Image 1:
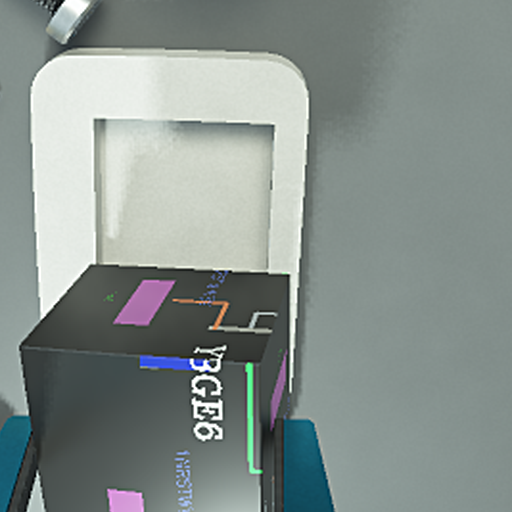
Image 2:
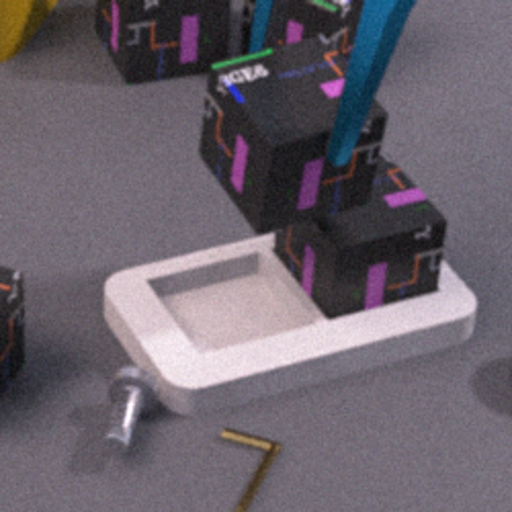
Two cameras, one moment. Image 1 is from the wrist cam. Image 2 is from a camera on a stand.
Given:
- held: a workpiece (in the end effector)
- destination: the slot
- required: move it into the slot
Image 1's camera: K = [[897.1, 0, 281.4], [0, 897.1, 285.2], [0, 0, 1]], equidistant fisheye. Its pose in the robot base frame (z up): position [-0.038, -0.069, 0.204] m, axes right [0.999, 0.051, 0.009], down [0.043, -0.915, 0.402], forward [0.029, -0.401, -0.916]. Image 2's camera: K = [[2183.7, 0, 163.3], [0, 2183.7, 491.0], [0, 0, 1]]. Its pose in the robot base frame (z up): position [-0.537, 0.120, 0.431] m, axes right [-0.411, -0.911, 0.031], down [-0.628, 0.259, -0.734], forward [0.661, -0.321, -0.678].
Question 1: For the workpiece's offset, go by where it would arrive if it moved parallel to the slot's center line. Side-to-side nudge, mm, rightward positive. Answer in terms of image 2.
-14 mm
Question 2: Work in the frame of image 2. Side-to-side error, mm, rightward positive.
14 mm
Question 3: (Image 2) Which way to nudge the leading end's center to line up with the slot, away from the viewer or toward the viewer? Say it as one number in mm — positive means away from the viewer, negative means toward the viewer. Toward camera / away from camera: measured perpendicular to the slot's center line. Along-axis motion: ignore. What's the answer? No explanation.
-14
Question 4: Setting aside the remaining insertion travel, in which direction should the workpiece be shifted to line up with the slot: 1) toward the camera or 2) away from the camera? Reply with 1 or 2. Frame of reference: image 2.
1
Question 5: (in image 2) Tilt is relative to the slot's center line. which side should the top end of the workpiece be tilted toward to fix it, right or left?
left
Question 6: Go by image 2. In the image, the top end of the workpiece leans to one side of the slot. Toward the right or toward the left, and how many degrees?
Toward the right, 3.8°
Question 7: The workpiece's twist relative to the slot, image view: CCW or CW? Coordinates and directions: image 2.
CCW
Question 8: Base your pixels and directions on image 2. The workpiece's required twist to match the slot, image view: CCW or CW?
CW
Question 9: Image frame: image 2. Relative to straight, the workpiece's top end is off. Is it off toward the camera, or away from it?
toward
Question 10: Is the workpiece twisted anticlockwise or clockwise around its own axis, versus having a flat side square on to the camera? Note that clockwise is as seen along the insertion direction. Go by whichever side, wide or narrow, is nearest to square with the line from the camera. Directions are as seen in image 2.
anticlockwise
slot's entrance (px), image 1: (182, 207)
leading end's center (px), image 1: (192, 359)
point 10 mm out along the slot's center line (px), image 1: (177, 221)
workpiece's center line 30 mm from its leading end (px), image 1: (153, 441)
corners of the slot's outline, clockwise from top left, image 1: (93, 118), (275, 124), (266, 292), (97, 284)
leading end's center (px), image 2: (283, 179)
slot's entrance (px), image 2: (230, 301)
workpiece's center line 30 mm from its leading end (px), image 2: (296, 104)
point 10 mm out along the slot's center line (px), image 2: (231, 276)
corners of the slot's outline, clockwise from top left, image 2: (145, 280), (259, 251), (316, 323), (199, 354)
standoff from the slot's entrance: 38 mm
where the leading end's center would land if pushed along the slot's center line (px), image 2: (275, 277)
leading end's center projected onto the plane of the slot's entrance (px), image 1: (205, 283)
